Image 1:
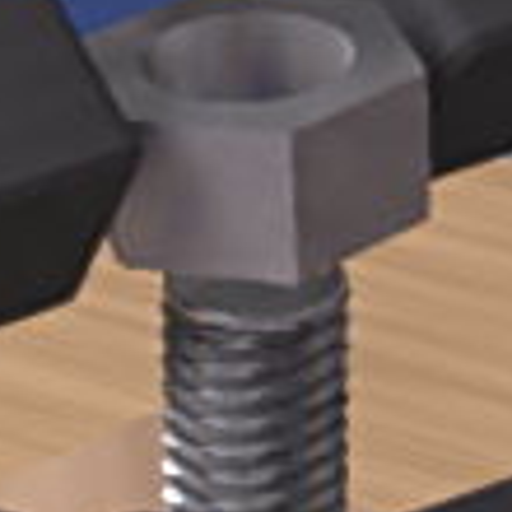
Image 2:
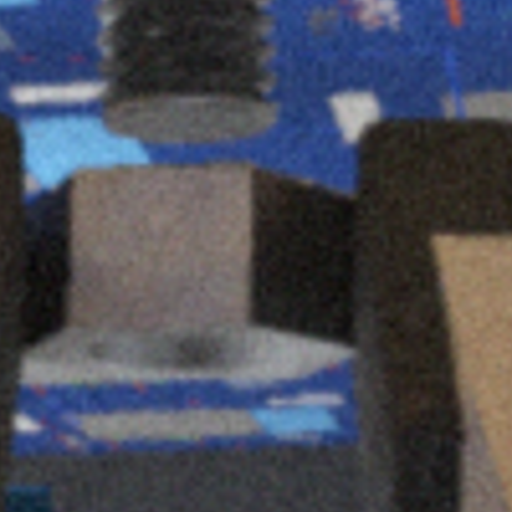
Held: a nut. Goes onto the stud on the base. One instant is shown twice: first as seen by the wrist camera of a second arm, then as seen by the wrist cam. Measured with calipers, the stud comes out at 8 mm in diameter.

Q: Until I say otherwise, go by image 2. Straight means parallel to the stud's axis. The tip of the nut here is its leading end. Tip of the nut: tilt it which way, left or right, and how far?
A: 2.1° to the left
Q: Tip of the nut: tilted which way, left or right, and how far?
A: 2.1° to the right
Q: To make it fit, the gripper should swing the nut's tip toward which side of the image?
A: Left
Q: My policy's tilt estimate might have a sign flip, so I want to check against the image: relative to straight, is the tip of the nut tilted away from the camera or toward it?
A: The tip is tilted away from the camera.
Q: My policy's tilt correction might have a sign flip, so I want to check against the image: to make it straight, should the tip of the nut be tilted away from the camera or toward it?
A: The tip should be tilted toward the camera.
